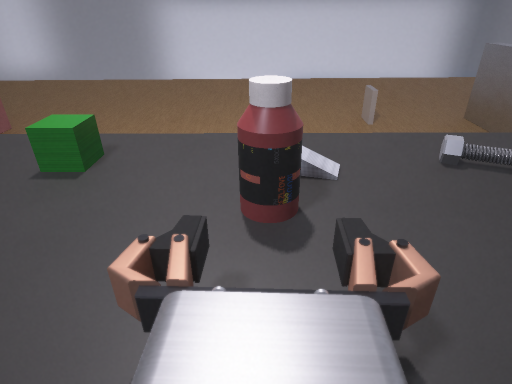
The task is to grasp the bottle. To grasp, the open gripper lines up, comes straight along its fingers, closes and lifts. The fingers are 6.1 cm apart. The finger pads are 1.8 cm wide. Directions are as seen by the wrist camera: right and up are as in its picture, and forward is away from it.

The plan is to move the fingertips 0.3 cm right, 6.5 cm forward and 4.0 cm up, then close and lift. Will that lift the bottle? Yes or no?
No

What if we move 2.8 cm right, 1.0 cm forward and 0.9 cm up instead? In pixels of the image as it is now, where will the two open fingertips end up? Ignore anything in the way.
[265, 211] and [384, 213]

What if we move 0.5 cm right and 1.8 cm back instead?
[213, 236] and [356, 238]

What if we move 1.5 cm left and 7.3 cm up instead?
[176, 82] and [302, 82]

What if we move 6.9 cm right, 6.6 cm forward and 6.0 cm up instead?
[322, 132] and [413, 133]
